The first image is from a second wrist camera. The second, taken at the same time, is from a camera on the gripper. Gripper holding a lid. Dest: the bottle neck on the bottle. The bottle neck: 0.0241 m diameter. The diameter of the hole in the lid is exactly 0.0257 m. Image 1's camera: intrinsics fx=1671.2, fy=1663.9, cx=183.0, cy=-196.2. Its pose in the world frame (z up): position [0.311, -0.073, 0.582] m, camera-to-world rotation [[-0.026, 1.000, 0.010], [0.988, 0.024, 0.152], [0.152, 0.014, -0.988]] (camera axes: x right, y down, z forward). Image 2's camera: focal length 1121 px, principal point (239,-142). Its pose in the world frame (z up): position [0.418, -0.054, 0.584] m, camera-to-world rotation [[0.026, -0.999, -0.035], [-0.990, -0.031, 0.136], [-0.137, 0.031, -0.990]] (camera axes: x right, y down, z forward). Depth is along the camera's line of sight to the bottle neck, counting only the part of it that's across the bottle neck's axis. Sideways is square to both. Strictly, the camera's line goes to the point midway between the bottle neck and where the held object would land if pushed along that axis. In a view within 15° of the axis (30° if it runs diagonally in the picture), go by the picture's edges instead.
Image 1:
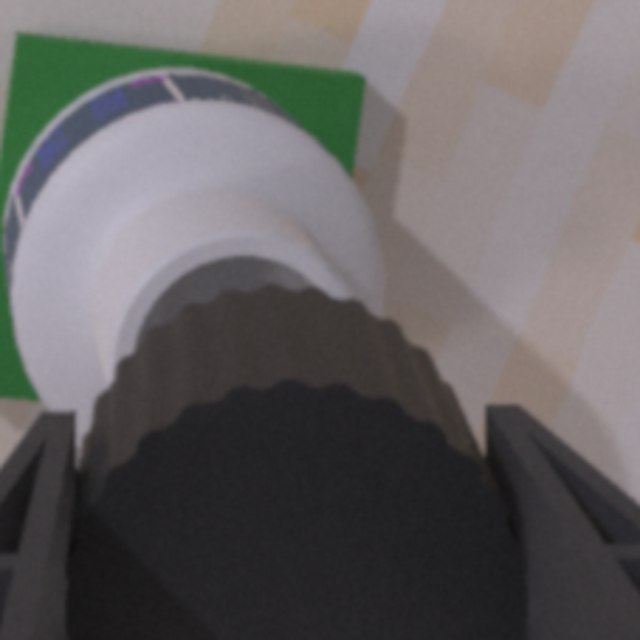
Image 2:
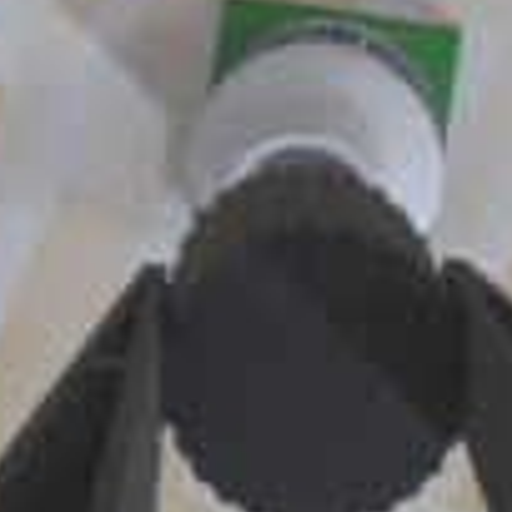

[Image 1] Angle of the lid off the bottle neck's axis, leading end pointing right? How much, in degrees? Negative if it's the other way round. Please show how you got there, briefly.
Leading end at (276,479)
10 mm back along its center line: (285,540)
If it were straight, that would be at (306,538)
The difference has a component of 19.1 px left
At about 14.39 px/mm, that's 19.1 / 14.39 = 1.3 mm
Its tail end leans asin(1.3 / 10) = 7° that way, so its leading end points right
=> 7
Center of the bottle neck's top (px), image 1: (239,362)
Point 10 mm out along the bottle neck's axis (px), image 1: (261,403)
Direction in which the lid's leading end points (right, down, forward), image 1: [-0.01, -0.02, 1.00]
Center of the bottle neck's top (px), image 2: (304,217)
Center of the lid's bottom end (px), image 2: (302,293)
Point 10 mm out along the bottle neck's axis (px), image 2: (297,245)
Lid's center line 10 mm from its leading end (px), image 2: (308,333)
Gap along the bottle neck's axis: 25.0 mm
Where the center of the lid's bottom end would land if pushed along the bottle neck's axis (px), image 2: (317,217)
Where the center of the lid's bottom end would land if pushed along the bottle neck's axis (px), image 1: (219,365)

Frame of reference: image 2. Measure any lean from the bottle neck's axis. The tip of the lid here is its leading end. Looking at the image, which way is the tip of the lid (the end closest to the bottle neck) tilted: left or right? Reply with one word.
left

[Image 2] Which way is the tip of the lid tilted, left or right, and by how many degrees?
Left, 8 degrees

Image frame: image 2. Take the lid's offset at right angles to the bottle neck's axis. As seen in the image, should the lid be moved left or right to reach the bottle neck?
Left

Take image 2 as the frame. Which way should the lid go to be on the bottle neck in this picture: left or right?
left
